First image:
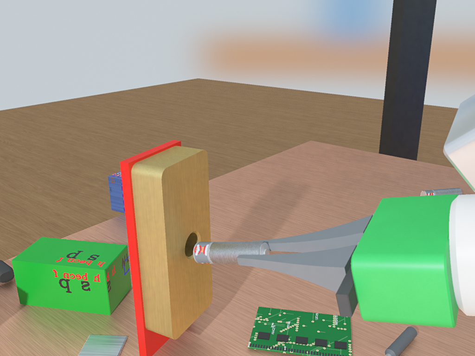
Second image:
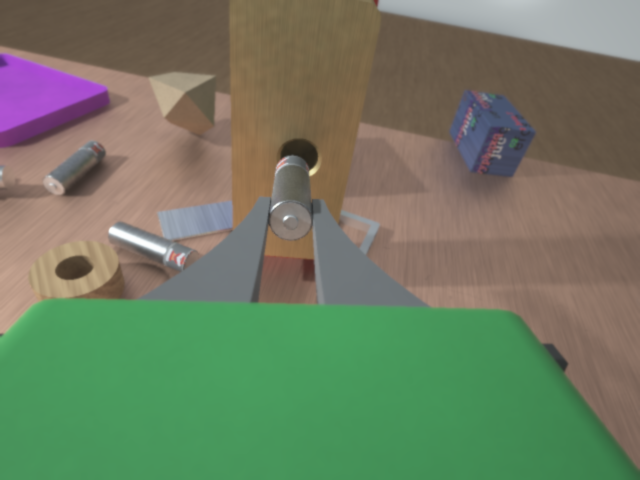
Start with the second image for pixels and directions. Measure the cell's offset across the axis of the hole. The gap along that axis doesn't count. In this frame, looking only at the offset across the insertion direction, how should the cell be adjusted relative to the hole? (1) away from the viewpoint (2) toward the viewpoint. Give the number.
2

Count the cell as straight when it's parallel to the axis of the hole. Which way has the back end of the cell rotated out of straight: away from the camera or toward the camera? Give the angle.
Toward the camera, 13.7°

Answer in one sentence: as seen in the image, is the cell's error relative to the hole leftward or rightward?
Its error is leftward.

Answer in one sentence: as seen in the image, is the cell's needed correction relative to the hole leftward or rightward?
Its needed correction is rightward.
